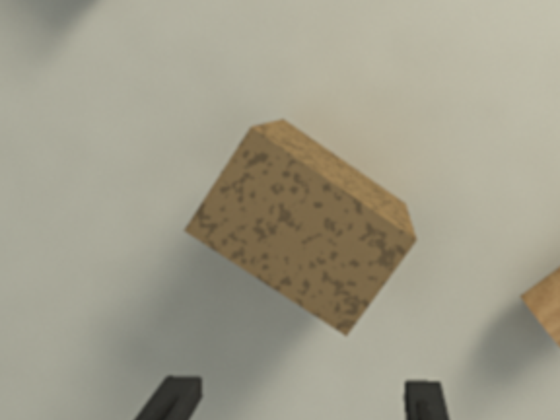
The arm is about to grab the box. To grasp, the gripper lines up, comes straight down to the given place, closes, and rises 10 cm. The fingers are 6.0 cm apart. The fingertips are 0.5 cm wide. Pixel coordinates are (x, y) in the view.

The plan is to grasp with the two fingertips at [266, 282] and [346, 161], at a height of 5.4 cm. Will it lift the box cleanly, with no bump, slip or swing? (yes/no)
yes
